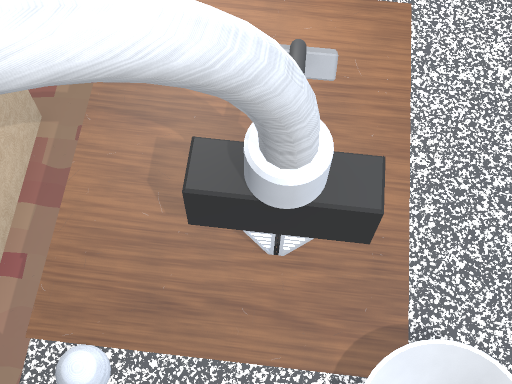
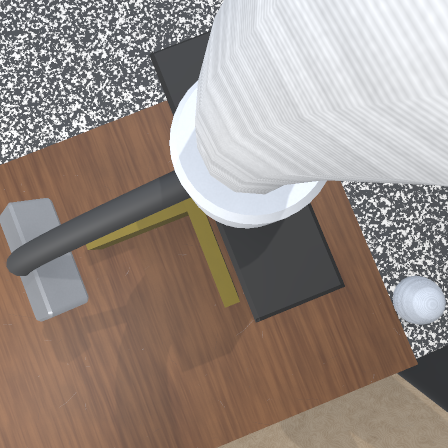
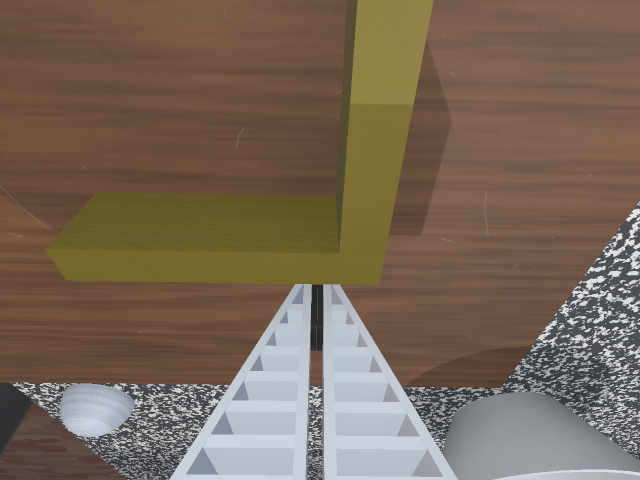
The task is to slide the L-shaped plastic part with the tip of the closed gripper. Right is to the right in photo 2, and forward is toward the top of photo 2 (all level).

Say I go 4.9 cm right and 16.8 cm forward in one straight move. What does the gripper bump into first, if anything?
The bowl
